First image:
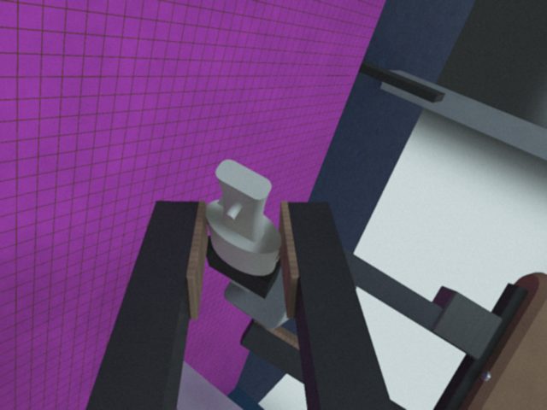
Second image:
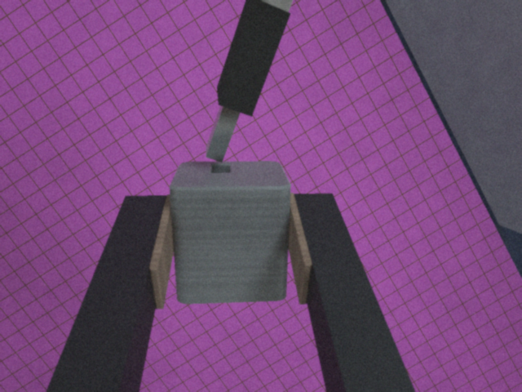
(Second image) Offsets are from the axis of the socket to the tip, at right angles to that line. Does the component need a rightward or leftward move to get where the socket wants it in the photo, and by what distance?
Rightward, 2.3 mm
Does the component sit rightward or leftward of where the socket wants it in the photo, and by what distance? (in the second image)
Leftward, 2.3 mm
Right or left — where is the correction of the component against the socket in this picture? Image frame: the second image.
Right
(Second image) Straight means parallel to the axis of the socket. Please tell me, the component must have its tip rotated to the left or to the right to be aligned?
To the right.
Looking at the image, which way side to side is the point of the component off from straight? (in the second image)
Left
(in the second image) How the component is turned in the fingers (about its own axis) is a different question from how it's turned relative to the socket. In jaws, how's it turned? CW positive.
+31°
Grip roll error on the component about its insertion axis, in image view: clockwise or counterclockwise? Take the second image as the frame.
clockwise
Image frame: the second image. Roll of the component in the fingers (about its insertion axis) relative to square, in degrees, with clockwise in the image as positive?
31°
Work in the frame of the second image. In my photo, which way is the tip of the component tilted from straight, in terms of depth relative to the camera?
Away from the camera
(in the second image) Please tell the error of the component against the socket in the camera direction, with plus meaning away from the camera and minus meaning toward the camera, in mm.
+3.6 mm
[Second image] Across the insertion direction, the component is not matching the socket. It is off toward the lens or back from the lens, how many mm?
Back from the lens, 3.6 mm.
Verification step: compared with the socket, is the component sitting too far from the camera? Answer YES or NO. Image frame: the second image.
YES
